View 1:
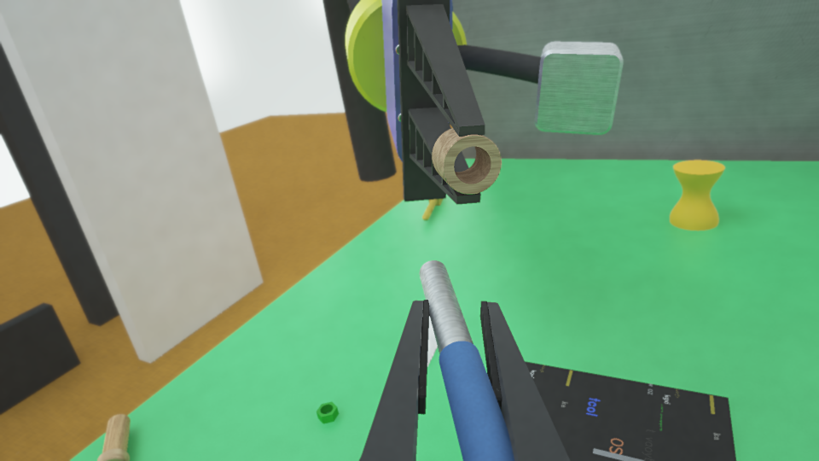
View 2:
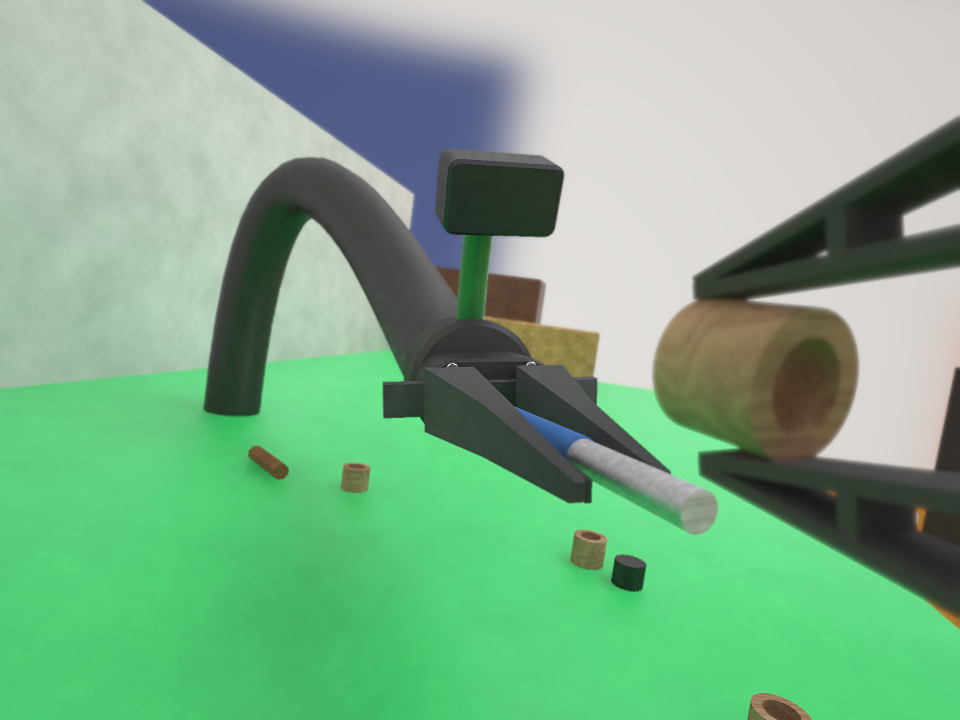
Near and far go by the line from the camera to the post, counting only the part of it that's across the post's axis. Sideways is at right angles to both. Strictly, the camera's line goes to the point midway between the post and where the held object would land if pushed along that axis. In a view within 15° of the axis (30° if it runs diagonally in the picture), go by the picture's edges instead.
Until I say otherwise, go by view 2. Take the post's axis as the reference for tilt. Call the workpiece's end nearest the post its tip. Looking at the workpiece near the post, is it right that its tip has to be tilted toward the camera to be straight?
No

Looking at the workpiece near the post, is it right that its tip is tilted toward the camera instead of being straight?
Yes

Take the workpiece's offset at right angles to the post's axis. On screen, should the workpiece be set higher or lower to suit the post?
lower

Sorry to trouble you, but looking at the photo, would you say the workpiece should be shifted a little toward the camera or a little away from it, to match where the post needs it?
away

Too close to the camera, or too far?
Too close.

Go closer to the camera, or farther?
Farther.

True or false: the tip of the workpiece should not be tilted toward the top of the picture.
True

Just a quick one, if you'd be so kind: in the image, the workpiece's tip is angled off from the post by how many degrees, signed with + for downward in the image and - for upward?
-2°
